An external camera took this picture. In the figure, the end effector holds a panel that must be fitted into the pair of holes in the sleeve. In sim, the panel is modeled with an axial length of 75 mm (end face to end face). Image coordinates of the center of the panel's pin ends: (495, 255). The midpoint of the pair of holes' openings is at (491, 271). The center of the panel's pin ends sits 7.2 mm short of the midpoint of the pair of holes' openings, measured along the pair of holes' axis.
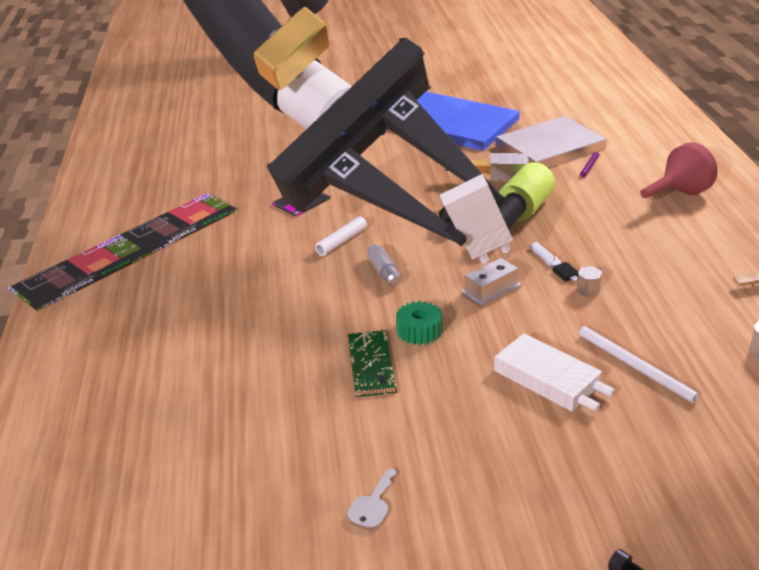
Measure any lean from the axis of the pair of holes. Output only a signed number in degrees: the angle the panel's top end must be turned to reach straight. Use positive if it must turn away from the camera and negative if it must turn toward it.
18
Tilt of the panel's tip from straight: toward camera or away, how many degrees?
Away, 18°
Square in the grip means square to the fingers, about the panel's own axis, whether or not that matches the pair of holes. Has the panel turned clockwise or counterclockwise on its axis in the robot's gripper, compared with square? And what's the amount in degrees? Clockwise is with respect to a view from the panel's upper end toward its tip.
Clockwise, 27°
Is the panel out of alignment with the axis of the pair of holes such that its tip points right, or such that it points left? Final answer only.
Right
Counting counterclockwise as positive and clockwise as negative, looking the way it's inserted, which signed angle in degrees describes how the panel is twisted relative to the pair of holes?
-26°
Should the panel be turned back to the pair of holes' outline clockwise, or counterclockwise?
counterclockwise
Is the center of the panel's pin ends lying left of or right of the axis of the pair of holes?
Right
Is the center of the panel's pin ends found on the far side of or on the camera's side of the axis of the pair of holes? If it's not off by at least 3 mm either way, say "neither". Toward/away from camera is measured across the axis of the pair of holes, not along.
Far side
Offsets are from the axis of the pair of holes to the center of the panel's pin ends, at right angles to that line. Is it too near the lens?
No
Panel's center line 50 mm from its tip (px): (474, 212)
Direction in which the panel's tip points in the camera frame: [0.39, 0.58, 0.72]
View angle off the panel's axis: 42°
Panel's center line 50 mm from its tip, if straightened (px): (497, 196)
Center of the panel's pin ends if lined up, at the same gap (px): (491, 263)
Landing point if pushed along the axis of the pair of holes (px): (495, 263)
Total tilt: 26°
